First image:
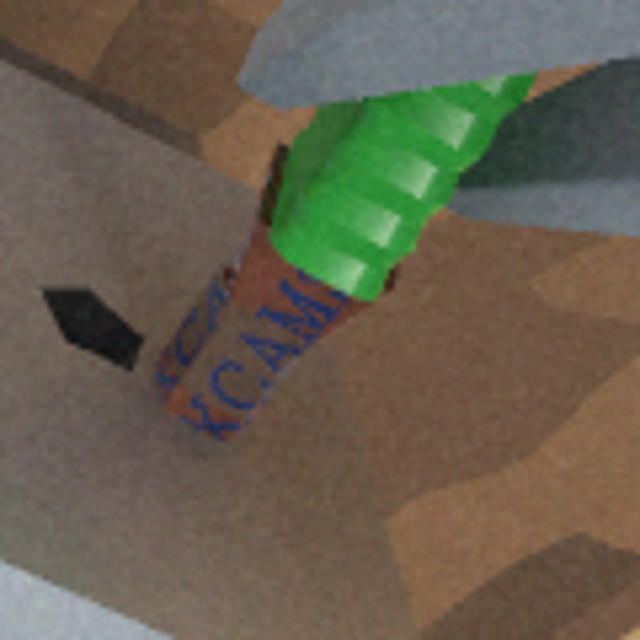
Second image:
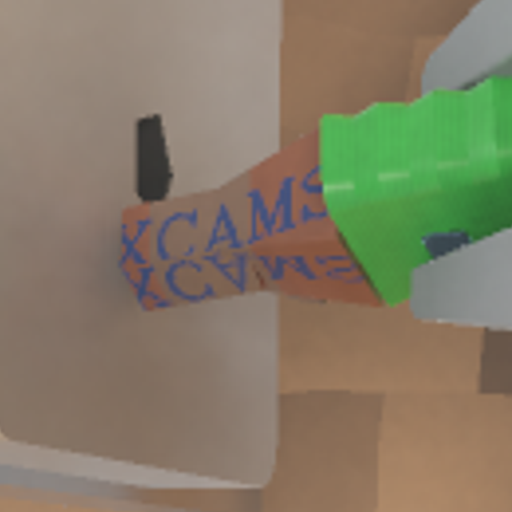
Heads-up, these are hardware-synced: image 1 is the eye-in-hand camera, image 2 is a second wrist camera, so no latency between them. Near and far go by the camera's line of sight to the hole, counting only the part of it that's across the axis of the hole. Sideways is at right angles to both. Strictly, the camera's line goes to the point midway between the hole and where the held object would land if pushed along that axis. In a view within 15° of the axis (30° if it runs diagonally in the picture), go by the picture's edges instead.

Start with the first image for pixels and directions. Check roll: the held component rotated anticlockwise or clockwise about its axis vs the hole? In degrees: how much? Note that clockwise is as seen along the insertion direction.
16° clockwise

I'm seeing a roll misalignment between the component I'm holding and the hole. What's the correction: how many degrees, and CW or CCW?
16° CCW

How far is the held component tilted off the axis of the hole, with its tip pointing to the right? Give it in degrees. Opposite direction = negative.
5

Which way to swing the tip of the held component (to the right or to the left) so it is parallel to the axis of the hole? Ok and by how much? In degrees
5° left
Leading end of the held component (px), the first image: [199, 403]
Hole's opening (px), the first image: [94, 325]
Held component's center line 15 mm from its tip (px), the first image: [312, 243]
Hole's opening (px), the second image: [152, 165]
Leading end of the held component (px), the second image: [137, 257]
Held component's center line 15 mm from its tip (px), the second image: [325, 221]
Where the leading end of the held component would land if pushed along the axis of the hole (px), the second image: [131, 258]
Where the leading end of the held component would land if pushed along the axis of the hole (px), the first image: [195, 407]

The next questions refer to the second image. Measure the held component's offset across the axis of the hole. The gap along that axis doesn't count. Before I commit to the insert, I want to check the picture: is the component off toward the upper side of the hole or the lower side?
It's off toward the lower side in the picture.

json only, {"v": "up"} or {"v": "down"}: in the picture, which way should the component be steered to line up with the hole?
{"v": "up"}

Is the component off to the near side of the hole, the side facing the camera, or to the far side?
near

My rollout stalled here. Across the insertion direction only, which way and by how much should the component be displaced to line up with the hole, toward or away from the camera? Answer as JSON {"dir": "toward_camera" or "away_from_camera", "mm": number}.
{"dir": "away_from_camera", "mm": 6}

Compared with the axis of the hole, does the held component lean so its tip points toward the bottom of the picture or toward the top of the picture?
Down

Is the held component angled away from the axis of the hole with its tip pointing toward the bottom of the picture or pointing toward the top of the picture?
Down
